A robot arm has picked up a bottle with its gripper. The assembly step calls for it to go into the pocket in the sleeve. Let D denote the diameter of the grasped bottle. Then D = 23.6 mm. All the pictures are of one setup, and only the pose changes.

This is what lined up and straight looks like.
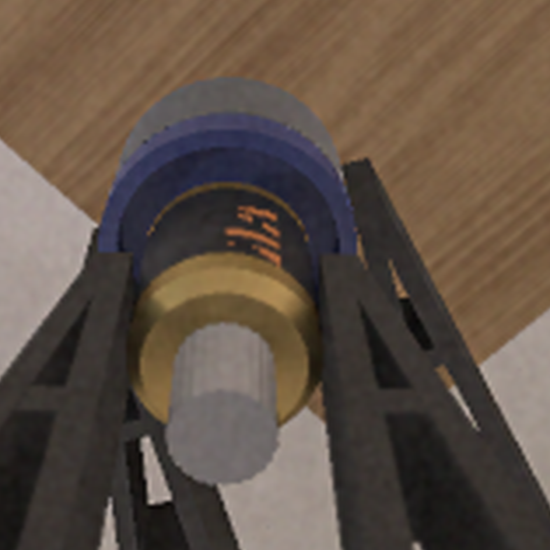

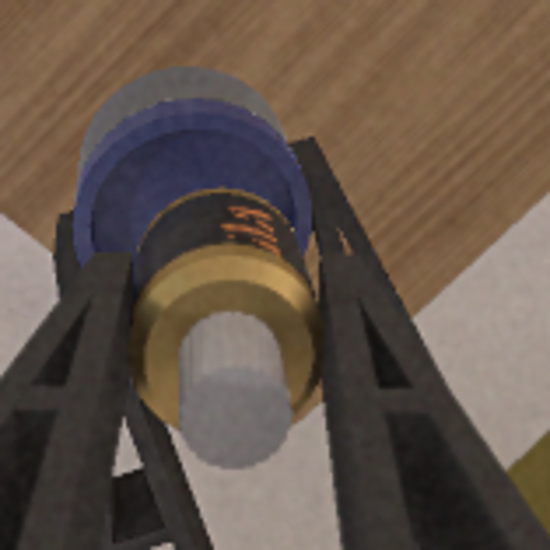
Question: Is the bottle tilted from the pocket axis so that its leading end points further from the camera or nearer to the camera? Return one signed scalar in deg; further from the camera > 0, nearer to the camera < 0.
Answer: 6
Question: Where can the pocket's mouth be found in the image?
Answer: (194,225)
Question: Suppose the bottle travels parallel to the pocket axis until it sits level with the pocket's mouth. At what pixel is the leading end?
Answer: (211,224)

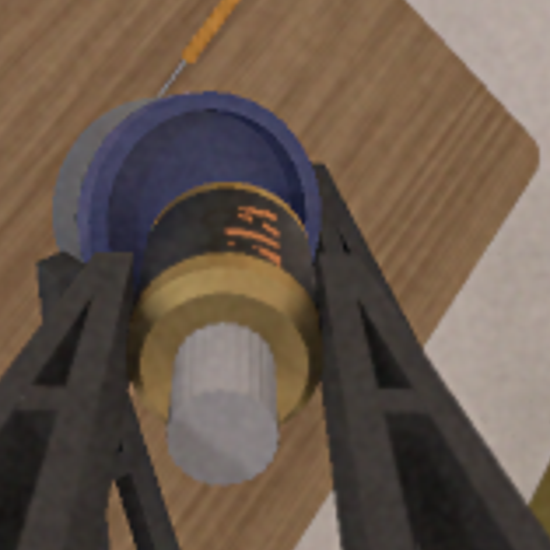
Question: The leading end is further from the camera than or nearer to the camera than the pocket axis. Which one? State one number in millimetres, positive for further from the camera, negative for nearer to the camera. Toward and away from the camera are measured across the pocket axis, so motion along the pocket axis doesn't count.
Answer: 1.6
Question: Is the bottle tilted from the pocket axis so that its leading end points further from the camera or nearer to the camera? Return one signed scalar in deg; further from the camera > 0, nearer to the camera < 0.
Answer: 18
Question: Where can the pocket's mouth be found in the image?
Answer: (210,216)
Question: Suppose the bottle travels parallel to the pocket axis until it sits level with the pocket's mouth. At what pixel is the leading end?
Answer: (213,246)

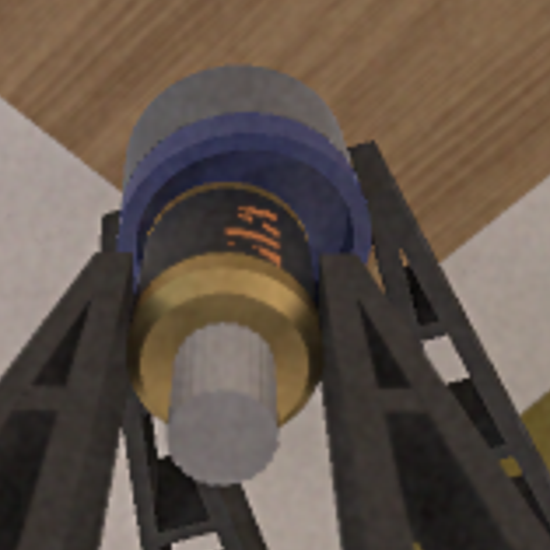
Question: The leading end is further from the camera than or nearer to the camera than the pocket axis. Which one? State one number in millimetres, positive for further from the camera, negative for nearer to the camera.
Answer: -1.2
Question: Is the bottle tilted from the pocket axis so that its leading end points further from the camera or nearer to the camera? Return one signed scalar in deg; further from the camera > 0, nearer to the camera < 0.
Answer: 7
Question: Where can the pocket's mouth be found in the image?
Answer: (245,245)
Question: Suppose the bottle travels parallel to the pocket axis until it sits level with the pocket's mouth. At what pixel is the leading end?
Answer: (226,240)

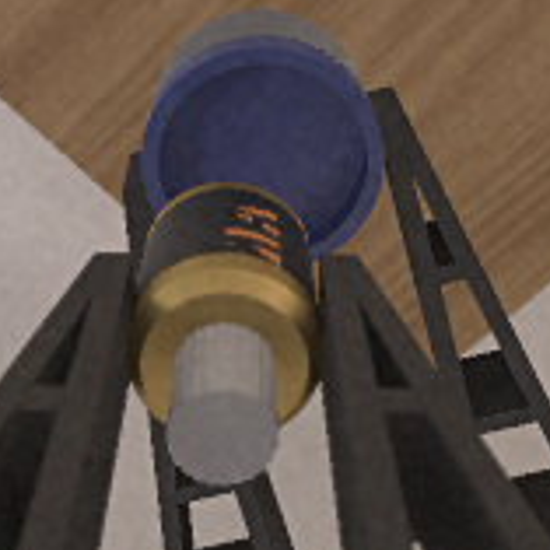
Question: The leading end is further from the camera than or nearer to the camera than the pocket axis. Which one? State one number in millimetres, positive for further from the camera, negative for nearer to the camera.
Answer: 8.6
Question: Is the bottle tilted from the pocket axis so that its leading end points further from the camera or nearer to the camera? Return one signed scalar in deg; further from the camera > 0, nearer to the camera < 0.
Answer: 0
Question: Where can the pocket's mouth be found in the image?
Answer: (262,164)
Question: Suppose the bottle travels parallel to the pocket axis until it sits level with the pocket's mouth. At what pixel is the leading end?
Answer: (228,215)

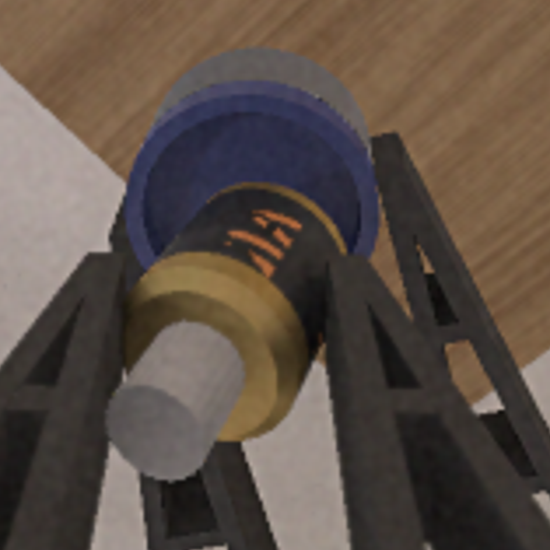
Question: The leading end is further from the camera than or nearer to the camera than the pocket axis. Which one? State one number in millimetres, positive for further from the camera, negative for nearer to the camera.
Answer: 3.3
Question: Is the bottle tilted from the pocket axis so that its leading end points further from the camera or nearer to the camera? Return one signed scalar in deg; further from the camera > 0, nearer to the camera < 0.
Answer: -3
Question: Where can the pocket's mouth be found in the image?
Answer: (250,215)
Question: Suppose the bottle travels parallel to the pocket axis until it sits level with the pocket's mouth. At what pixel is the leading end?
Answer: (274,238)

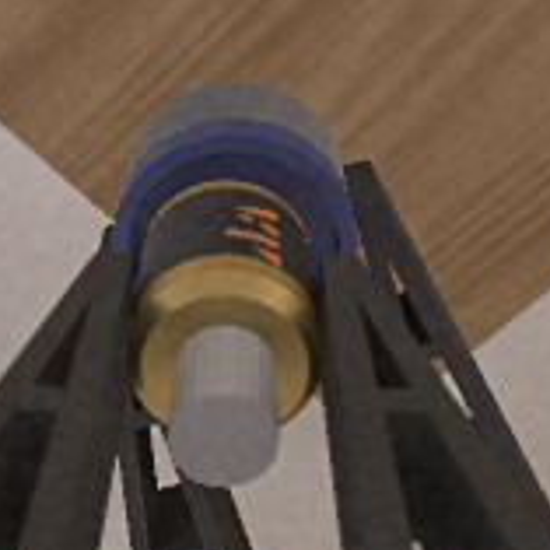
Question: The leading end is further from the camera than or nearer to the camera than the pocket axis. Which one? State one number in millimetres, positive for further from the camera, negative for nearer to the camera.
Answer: -3.5
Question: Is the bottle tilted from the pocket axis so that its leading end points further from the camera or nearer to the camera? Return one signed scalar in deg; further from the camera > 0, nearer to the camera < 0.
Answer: 0
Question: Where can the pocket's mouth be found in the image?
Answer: (234,249)
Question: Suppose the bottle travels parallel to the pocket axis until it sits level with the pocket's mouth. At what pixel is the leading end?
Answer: (227,229)

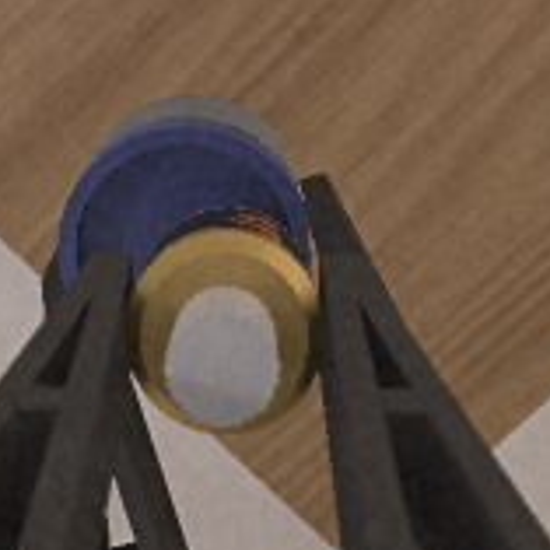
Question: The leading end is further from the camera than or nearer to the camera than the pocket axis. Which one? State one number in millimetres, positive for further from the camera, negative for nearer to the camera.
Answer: 3.3
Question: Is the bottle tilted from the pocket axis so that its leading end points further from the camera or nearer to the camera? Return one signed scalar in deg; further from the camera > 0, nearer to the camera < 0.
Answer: 11
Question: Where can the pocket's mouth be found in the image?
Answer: (184,250)
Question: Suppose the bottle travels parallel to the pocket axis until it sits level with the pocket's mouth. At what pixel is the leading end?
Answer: (228,276)
